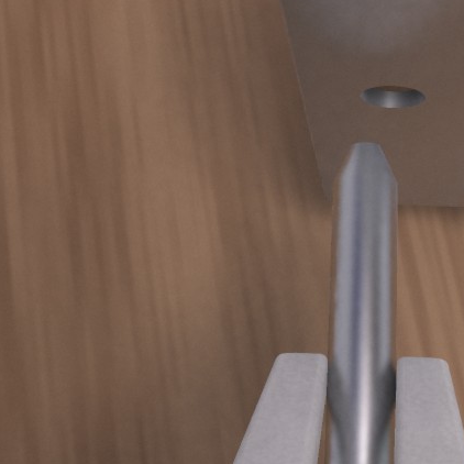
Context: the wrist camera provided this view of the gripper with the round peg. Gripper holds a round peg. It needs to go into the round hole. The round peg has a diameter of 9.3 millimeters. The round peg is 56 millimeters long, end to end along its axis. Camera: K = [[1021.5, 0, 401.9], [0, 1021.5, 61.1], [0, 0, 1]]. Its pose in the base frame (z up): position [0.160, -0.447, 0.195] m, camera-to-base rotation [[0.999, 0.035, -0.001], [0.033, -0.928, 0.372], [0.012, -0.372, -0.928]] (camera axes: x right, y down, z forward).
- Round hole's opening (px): [392, 97]
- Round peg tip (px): [366, 146]
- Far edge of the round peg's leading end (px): [366, 150]
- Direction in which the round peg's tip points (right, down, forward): [0.00, -0.93, 0.38]
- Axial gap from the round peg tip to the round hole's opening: 9 mm
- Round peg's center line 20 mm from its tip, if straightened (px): [359, 285]

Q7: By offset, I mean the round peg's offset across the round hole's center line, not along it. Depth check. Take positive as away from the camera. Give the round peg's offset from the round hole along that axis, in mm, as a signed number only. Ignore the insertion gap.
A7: -3

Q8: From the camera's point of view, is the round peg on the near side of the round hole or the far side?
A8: The near side.

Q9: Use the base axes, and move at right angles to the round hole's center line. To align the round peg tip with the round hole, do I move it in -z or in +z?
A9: -z

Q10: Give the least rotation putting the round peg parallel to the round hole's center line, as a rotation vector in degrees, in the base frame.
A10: [0, 0, -2]

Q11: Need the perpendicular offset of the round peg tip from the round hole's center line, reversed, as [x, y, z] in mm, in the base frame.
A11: [3.6, 0.0, -2.8]

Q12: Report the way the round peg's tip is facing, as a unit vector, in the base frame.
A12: [-0.03, 1.00, -0.01]

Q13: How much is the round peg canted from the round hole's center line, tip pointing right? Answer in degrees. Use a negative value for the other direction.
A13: -2

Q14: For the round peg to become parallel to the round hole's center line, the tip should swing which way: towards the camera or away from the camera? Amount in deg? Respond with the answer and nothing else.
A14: 0 deg
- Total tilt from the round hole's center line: 2 deg
